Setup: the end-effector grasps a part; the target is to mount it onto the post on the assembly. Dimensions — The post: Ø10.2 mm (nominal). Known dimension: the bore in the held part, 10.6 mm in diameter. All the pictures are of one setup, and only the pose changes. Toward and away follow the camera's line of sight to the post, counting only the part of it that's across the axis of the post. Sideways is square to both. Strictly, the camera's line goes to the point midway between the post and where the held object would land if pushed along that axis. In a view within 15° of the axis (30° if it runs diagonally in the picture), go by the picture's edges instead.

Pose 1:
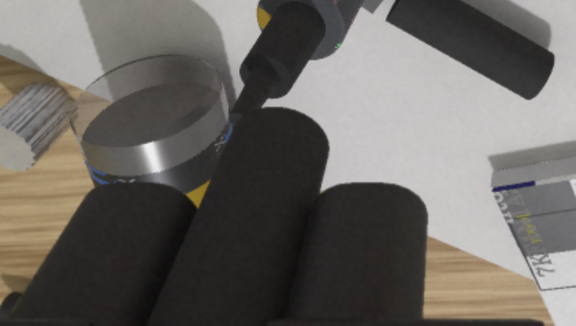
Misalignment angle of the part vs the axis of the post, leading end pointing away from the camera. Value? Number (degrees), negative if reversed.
5
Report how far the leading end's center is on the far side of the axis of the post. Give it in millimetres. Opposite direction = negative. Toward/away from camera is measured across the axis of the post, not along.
-10
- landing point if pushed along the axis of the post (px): [304, 100]

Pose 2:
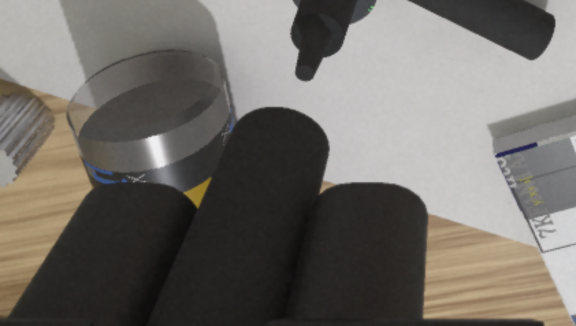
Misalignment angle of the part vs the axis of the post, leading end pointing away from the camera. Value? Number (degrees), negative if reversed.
0
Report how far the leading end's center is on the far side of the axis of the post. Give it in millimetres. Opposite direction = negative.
0
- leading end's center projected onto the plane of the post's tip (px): [304, 73]

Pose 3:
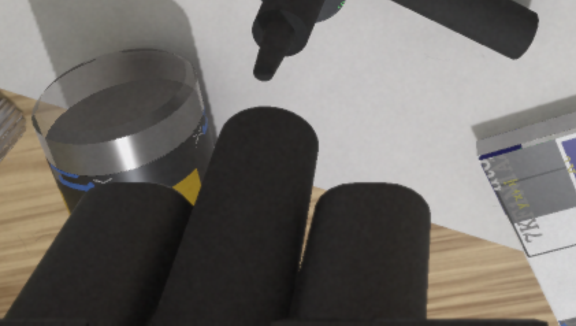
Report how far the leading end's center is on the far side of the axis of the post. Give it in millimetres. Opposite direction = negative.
2
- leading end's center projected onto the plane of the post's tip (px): [288, 90]

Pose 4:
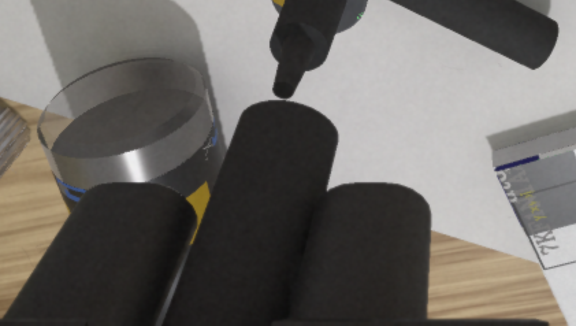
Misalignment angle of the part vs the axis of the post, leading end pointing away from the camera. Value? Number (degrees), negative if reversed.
-15
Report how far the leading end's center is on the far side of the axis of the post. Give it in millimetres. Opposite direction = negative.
0
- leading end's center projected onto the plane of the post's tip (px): [300, 96]

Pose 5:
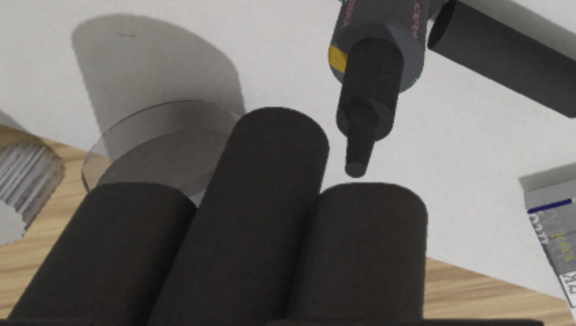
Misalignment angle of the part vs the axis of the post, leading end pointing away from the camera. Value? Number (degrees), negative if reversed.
0
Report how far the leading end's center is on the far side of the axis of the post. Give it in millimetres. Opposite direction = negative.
-4
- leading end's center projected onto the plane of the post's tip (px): [284, 132]

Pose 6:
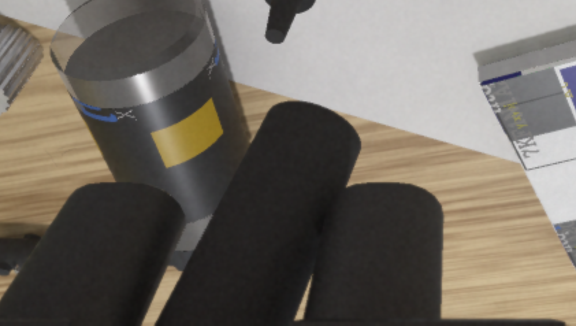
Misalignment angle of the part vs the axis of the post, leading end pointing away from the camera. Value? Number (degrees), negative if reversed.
-9
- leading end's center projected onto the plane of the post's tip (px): [334, 37]
